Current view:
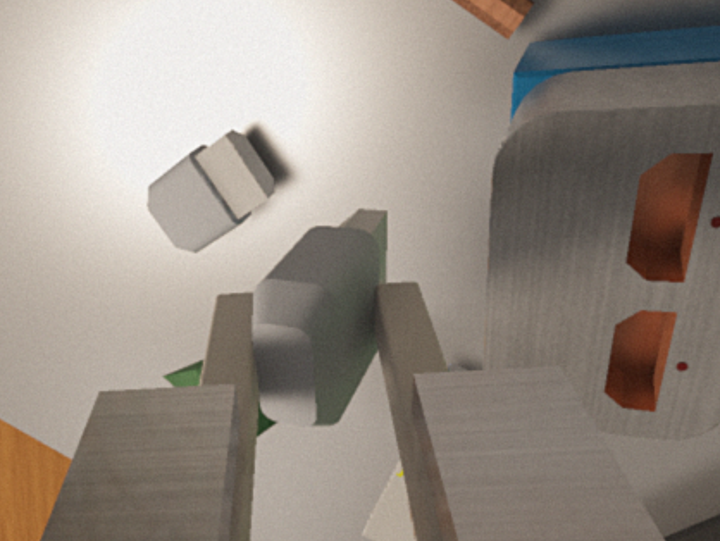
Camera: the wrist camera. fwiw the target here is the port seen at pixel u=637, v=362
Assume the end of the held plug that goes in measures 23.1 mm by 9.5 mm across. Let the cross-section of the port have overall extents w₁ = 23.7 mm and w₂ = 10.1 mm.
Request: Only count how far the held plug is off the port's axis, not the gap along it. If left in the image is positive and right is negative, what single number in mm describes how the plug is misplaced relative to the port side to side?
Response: +55.8 mm
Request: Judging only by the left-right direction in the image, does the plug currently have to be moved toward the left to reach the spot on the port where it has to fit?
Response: No
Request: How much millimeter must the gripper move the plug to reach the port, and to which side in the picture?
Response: 55.8 mm to the right
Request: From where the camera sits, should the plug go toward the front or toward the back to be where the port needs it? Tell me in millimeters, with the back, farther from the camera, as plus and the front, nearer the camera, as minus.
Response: +14.7 mm
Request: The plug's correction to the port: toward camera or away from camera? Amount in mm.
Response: Away from camera, 14.7 mm.
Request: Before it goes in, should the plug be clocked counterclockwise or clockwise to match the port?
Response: counterclockwise
